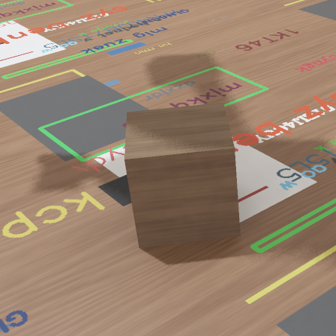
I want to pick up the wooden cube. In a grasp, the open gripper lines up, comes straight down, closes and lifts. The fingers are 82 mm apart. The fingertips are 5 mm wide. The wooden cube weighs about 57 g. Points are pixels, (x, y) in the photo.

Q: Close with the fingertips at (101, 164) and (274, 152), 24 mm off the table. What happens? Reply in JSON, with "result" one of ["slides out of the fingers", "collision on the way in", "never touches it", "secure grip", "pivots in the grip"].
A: {"result": "secure grip"}
